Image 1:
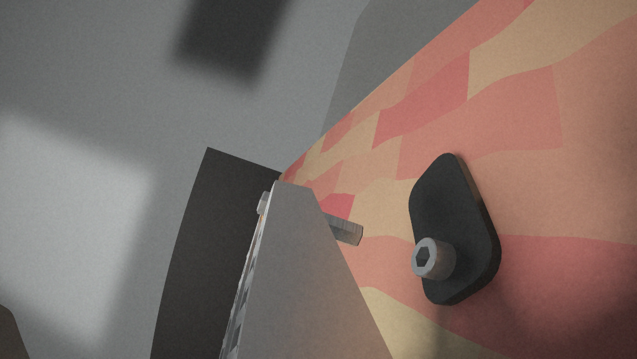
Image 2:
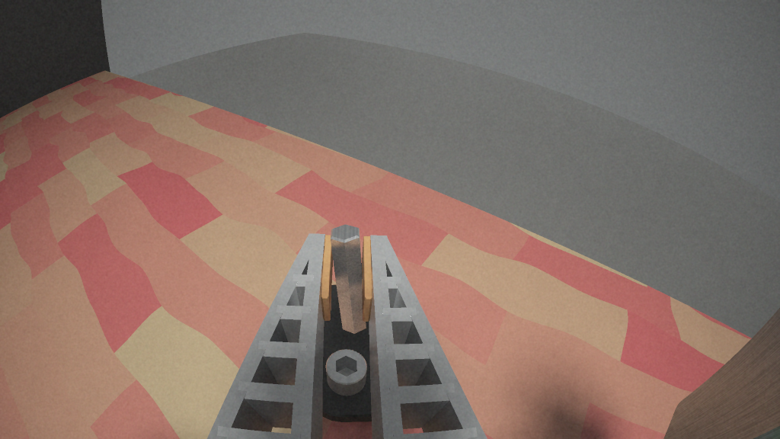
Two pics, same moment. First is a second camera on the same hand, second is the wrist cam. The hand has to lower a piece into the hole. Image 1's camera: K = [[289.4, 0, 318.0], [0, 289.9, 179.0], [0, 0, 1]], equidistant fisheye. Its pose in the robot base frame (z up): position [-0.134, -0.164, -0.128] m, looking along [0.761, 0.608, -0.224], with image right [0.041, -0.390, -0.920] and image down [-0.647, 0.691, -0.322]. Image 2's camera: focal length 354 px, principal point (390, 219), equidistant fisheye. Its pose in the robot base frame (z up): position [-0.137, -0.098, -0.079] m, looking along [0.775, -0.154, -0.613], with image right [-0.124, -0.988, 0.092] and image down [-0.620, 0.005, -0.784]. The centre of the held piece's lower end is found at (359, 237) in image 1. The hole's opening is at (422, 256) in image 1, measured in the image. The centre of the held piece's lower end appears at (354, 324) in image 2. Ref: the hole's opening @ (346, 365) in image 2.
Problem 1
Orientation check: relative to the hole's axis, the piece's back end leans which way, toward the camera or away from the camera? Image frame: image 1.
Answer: Away
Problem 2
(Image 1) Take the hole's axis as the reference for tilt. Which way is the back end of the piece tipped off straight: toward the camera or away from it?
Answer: The back end is tipped away from the camera.
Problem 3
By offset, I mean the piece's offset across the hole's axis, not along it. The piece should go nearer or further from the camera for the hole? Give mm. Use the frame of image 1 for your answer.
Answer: Further, 2.7 mm.
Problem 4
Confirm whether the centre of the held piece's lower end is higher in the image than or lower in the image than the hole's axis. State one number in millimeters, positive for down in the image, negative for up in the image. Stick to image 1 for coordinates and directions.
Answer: -0.7
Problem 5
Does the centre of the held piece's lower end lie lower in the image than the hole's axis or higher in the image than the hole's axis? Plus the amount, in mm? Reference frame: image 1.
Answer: 0.7 mm higher
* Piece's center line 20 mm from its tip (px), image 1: (298, 216)
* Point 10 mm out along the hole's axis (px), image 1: (400, 250)
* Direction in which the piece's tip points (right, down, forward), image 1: [0.94, 0.34, 0.07]
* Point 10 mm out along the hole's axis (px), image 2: (346, 352)
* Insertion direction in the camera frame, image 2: [-0.09, 0.78, 0.61]
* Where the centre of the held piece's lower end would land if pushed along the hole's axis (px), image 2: (353, 368)
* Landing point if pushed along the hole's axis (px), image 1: (427, 256)
